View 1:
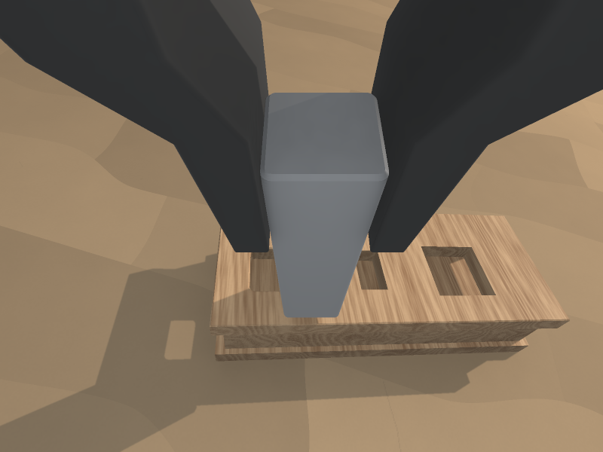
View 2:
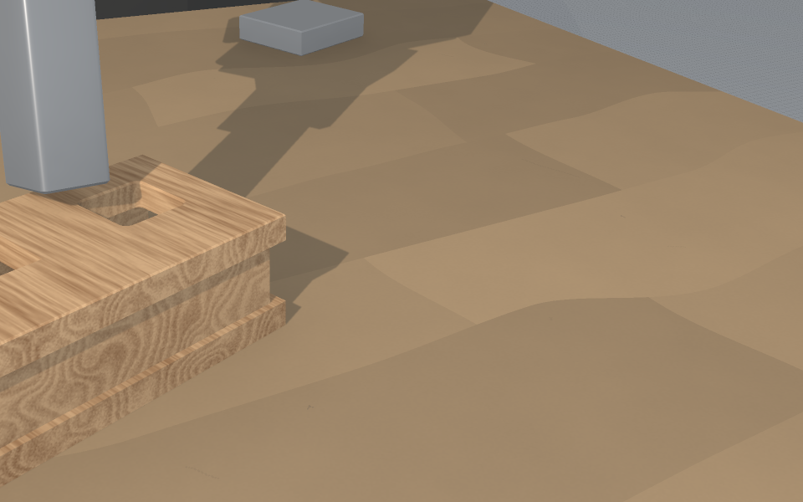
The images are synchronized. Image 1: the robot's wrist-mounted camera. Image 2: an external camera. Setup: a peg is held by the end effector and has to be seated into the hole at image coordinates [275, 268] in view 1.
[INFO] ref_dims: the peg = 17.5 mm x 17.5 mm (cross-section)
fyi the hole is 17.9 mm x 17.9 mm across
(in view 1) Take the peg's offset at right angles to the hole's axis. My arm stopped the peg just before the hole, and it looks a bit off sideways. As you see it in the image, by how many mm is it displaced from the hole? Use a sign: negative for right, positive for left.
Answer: -13 mm
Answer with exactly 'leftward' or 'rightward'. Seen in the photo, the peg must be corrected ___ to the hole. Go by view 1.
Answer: leftward
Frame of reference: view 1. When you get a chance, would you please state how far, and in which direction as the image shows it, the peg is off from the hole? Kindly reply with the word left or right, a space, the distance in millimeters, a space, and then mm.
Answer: right 13 mm
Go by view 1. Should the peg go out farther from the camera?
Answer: Yes
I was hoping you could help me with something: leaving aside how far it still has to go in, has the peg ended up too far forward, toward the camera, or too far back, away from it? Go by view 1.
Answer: forward
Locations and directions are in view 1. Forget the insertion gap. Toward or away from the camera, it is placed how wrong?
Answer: Too much toward the camera
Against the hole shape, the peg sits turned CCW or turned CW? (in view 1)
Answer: CW
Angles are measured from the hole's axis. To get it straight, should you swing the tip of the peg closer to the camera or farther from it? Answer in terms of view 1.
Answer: closer
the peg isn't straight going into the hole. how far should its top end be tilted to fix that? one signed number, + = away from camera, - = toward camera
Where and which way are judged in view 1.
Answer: +12°
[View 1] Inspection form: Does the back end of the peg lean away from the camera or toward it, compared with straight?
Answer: The back end leans 12° toward the camera.
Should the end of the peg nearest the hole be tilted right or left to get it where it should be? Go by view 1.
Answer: left
